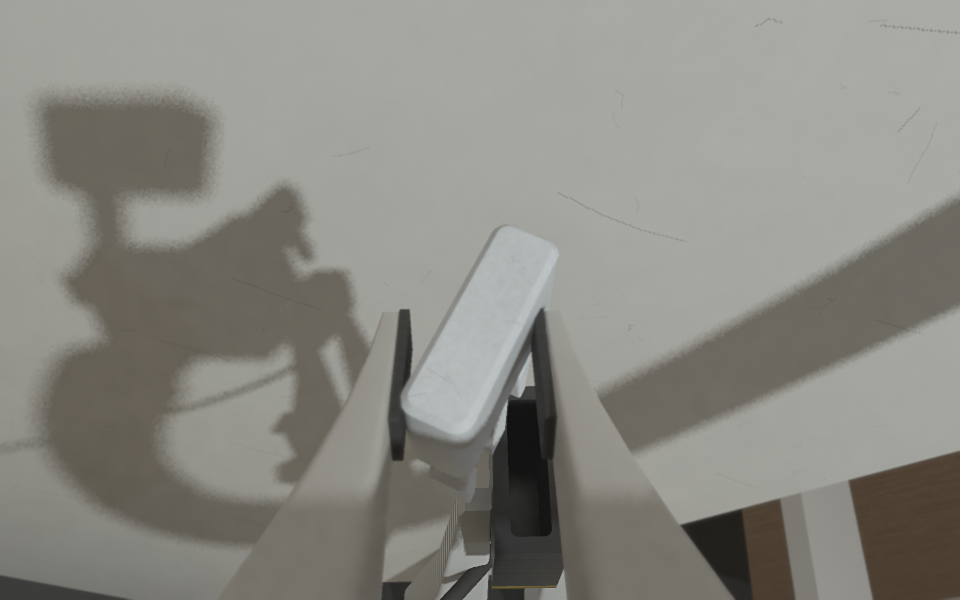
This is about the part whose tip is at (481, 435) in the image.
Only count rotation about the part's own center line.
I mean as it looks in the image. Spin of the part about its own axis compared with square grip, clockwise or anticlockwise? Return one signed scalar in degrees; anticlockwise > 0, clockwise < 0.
-26.1
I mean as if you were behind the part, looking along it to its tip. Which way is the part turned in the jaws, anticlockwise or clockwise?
clockwise
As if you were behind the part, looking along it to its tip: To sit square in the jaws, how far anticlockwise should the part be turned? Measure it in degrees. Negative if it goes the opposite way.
26.1
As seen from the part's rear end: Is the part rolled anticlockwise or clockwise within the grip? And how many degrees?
clockwise, 26.1°
